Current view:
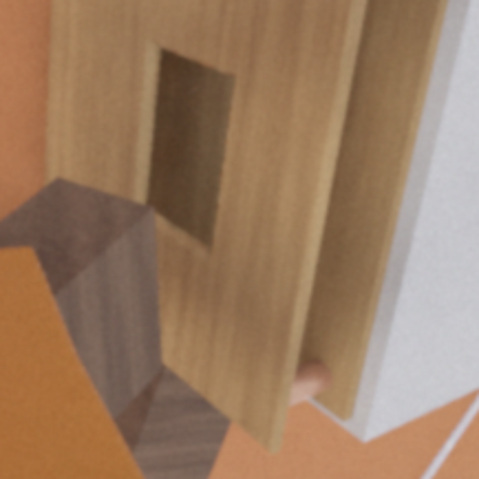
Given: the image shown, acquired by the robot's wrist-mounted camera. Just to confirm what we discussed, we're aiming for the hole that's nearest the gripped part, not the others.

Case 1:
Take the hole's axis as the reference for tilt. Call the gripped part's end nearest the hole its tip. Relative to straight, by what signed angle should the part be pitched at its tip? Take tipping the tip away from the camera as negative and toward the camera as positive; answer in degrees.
+10°
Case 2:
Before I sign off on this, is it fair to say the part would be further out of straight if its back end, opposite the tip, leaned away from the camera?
No
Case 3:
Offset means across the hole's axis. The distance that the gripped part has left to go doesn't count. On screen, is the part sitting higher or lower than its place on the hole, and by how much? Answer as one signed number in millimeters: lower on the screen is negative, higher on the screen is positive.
-15 mm
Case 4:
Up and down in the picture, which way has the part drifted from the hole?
Down
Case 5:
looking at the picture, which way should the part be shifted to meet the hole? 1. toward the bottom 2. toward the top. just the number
2
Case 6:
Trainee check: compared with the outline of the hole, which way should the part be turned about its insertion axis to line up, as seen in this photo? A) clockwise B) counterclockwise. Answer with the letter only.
A
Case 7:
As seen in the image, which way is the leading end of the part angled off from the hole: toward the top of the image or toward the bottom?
top
